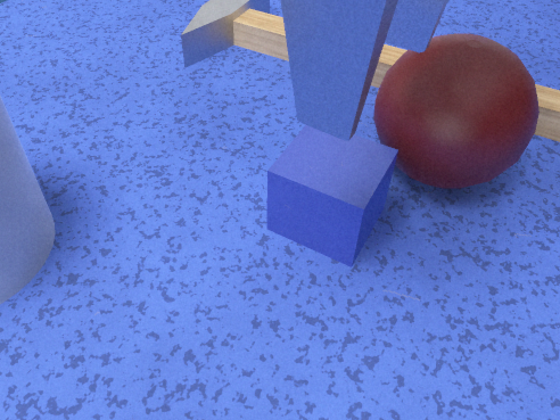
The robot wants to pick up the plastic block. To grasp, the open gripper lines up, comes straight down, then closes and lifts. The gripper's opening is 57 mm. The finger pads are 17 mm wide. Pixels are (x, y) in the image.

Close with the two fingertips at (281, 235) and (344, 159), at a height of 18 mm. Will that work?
Yes.
